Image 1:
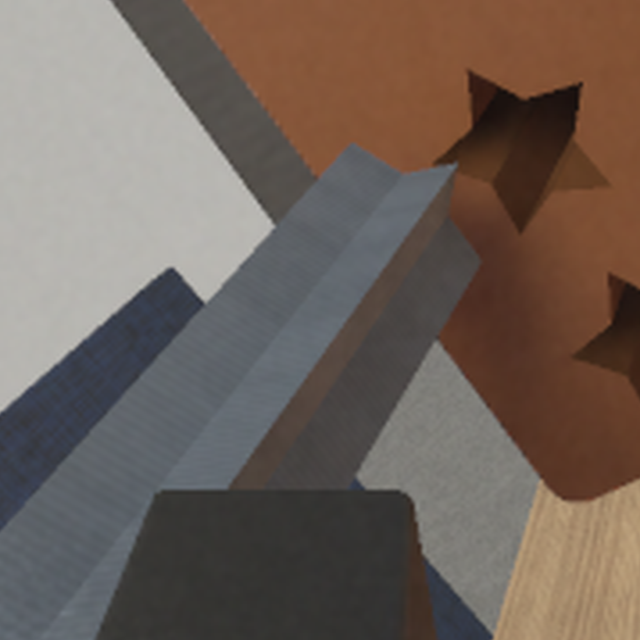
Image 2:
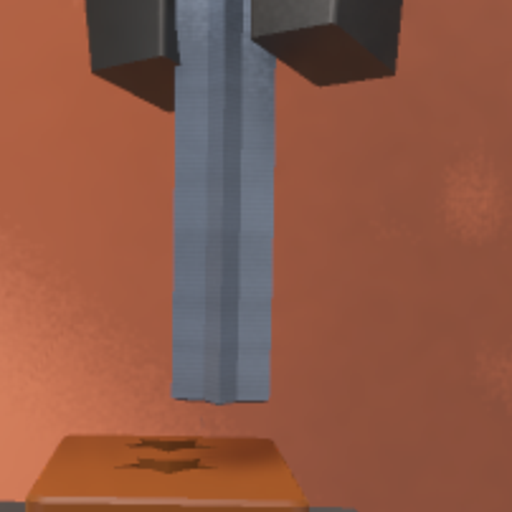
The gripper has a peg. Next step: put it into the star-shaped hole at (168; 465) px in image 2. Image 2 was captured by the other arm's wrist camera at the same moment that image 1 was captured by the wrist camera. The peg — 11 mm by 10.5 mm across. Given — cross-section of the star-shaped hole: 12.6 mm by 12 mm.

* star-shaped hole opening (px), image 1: [522, 148]
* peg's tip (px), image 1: [401, 216]
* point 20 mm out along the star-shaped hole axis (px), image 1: [436, 296]
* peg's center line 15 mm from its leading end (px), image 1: [312, 336]
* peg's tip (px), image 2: [220, 400]
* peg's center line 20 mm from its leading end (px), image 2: [224, 225]
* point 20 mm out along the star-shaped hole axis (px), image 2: [171, 293]
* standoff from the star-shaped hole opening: 8.0 mm
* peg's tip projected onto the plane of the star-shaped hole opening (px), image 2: [219, 468]
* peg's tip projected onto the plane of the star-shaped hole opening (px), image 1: [437, 164]
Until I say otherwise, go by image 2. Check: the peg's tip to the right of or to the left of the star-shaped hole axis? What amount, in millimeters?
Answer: 5.9 mm right
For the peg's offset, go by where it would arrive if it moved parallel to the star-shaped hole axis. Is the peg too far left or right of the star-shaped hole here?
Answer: right
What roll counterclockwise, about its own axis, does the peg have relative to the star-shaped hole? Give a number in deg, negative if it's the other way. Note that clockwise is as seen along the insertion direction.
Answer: -4
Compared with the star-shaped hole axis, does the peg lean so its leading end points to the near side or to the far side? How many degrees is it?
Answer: 1 deg to the far side
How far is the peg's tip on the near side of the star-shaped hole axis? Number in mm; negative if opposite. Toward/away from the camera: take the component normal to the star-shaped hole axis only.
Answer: 1.7
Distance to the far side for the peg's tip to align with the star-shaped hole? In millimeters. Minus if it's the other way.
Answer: 1.7
